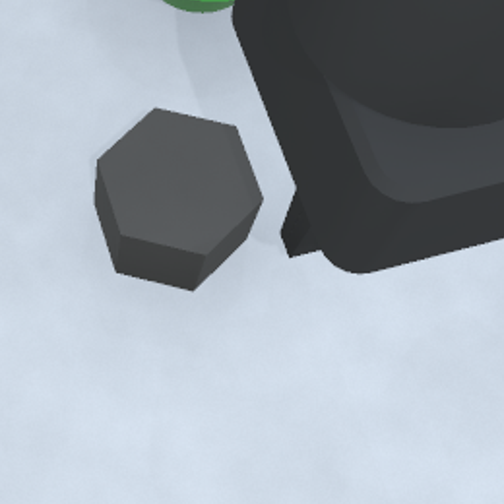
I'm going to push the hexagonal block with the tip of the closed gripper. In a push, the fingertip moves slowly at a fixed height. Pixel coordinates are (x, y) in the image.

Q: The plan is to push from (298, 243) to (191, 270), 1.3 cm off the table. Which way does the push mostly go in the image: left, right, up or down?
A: left

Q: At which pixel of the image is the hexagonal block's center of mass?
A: (174, 201)

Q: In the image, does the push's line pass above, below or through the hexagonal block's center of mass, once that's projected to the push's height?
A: Below it

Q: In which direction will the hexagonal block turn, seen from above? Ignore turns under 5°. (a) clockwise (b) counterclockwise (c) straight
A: a
